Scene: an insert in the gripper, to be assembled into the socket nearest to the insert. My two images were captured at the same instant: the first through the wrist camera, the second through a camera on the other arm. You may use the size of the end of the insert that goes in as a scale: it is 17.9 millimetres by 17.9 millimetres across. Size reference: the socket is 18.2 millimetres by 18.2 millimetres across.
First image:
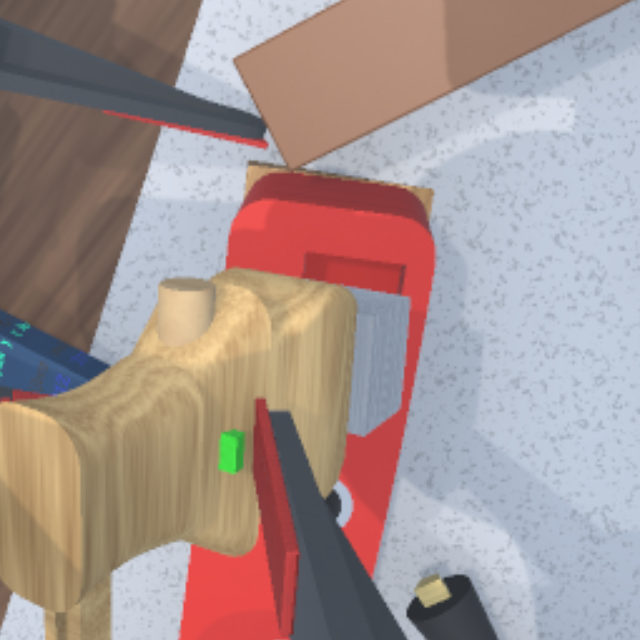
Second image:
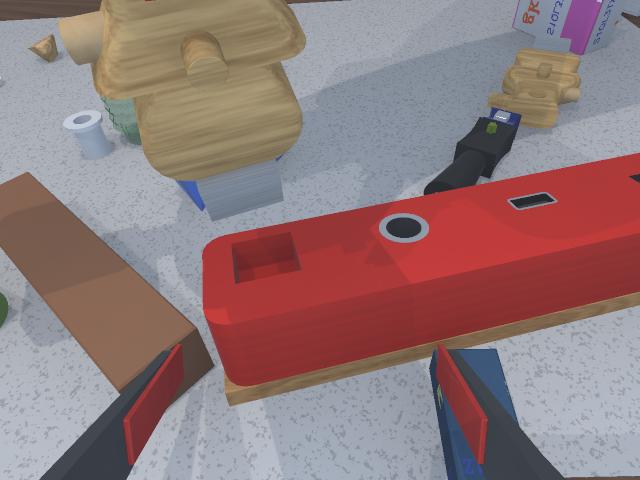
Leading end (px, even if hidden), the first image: x=355, y=342
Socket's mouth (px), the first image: x=349, y=306
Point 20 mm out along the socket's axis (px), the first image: x=346, y=346
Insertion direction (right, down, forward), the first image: [0.20, -0.19, 0.96]
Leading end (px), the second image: x=239, y=183
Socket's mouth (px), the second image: x=264, y=256
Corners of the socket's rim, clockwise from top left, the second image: x=231, y=243, x=290, y=231, x=301, y=269, x=235, y=284
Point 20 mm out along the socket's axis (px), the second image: x=252, y=196
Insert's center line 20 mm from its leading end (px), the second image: x=224, y=130
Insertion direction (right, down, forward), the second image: [0.08, 0.79, 0.61]
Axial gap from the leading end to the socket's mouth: 23.7 mm
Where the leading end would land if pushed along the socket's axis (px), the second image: x=256, y=255
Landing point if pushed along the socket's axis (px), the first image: x=357, y=294

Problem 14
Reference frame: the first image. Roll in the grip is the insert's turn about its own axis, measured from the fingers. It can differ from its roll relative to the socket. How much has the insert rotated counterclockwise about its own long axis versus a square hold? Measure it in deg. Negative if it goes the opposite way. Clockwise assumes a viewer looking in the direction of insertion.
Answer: -2

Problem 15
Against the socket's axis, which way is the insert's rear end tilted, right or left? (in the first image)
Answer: Left

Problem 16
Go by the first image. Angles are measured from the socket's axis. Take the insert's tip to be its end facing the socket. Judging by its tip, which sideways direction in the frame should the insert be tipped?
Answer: Left

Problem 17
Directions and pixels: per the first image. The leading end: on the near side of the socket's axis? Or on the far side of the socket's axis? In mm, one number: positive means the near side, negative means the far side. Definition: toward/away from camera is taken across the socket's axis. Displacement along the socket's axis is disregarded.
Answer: 2.2

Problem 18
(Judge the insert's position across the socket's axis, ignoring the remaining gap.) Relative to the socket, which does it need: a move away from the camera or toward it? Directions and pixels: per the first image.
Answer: away

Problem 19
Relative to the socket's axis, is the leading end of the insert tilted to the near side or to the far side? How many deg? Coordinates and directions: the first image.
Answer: 4° to the far side

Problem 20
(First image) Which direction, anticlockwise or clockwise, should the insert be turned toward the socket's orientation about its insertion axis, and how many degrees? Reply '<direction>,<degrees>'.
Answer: clockwise,5

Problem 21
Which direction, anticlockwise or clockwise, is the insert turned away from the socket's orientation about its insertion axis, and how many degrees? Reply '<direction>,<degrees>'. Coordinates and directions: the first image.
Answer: anticlockwise,5
